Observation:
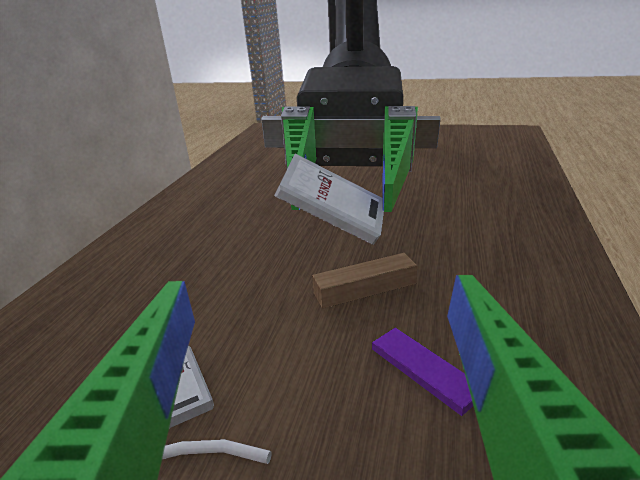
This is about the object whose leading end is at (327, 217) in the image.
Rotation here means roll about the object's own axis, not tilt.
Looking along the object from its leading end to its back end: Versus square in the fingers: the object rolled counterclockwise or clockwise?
Clockwise
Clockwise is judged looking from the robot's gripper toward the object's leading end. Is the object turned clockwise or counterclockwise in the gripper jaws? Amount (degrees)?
28° counterclockwise
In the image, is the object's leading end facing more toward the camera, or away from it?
Toward
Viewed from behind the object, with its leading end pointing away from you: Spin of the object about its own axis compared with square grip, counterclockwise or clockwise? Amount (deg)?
28° counterclockwise
